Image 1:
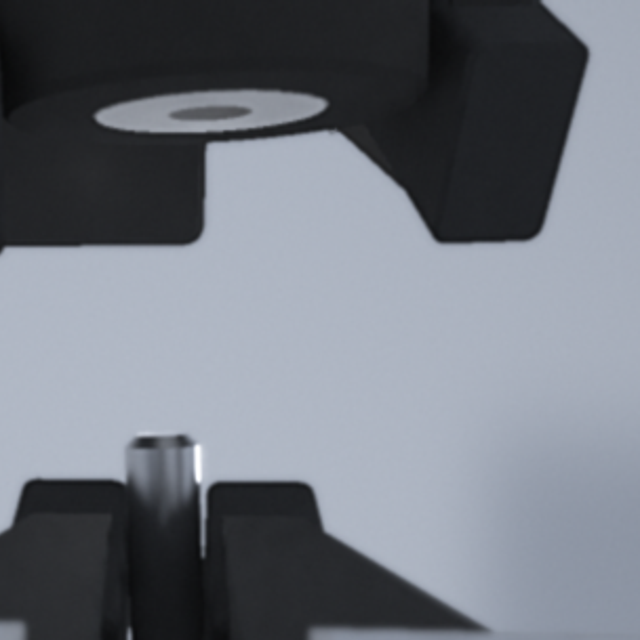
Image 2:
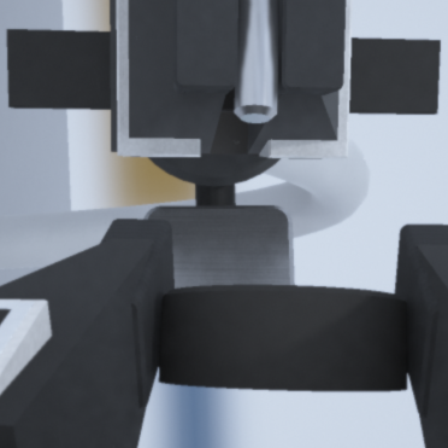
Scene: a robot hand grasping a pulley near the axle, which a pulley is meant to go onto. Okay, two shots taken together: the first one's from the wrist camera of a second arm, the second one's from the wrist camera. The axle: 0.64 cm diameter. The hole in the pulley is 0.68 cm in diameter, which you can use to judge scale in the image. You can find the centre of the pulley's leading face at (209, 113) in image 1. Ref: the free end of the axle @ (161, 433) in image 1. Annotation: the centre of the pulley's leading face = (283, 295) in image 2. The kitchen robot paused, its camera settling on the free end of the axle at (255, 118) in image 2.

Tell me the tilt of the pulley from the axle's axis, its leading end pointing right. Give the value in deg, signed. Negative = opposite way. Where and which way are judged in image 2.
0
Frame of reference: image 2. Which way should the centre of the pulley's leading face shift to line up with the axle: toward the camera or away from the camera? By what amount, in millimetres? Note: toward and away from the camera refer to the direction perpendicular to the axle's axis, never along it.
Toward, 0.6 mm
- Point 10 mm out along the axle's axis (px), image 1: (158, 313)
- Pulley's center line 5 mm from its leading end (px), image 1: (208, 49)
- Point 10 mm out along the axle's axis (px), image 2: (253, 185)
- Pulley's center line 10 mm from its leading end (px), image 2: (282, 367)
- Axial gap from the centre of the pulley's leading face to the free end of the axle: 25.8 mm
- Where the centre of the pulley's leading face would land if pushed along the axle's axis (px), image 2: (286, 120)
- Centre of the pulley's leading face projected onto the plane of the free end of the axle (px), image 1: (217, 431)
